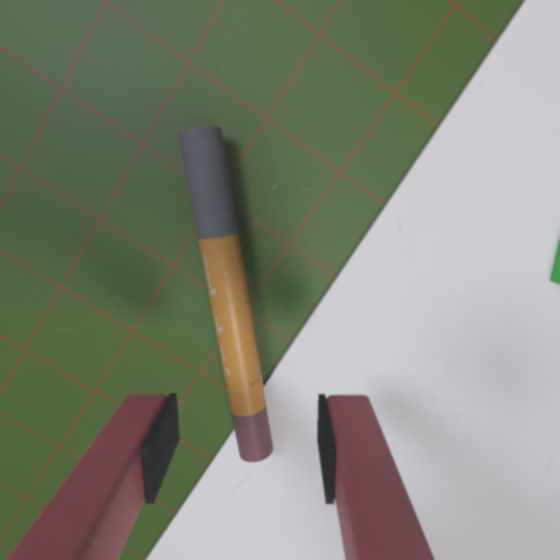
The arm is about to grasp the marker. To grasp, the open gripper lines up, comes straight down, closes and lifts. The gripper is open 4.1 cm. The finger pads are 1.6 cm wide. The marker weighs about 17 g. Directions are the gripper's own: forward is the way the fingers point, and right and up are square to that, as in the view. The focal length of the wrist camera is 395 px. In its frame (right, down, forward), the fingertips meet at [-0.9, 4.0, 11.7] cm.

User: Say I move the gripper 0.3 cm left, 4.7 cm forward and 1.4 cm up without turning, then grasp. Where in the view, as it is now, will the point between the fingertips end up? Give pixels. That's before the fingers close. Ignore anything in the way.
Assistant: [249, 318]

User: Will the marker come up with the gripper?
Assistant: No.

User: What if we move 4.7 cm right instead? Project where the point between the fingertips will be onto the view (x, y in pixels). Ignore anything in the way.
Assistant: [406, 415]

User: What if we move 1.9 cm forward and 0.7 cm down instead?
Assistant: [252, 402]

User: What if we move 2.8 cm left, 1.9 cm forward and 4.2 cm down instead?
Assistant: [177, 488]
